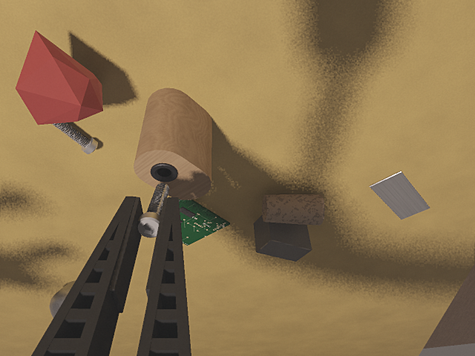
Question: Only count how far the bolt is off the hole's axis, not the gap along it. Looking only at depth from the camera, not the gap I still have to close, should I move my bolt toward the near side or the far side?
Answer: Toward the near side.
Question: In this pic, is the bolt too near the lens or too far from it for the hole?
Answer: Too far
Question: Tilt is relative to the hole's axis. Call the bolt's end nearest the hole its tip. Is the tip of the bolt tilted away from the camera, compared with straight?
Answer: Yes
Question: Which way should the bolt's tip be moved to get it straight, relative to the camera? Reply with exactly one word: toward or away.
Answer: toward
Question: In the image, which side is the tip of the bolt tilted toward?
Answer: Right
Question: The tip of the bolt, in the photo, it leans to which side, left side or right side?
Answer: right
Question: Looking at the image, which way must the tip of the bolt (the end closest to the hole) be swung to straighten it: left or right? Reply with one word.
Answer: left
